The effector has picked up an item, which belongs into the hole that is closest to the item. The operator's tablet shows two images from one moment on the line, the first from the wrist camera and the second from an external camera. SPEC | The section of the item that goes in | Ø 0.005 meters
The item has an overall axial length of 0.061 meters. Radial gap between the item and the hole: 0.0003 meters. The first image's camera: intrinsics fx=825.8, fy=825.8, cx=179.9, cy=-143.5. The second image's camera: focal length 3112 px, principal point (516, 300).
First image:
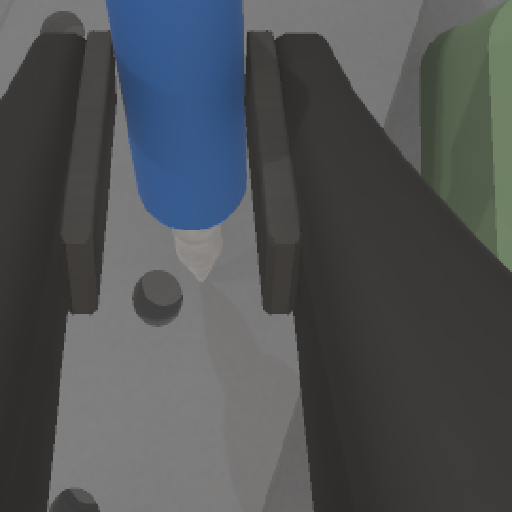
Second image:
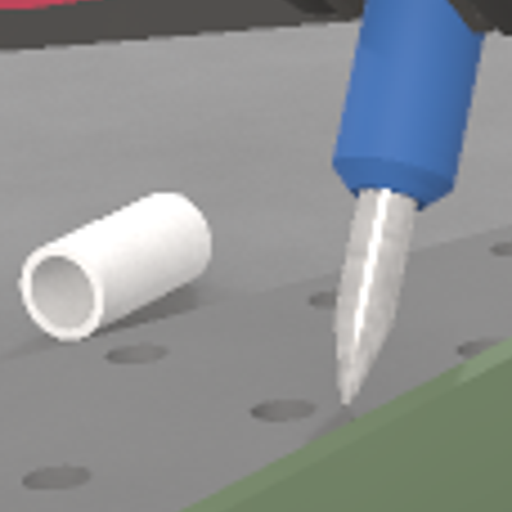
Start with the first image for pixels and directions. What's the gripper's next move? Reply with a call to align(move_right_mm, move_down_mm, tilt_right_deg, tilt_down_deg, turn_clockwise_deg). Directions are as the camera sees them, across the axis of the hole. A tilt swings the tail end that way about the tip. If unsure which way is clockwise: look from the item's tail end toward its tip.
align(-4.9, 2.0, 2, 33, 0)
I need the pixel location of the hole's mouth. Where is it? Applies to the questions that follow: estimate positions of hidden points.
(157, 297)
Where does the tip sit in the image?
(201, 278)
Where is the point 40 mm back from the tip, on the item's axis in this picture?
(178, 40)
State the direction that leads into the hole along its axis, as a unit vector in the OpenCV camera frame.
[0.04, 0.33, 0.94]
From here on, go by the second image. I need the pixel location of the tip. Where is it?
(345, 405)
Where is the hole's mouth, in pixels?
(283, 410)
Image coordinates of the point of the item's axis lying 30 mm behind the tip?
(415, 66)
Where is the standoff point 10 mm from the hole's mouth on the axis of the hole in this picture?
(275, 295)
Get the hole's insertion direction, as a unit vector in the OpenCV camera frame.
[0.04, 0.95, 0.29]
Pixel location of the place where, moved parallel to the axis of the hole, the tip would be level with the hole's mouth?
(346, 409)
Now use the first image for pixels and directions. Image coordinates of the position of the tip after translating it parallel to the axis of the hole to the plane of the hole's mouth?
(201, 277)
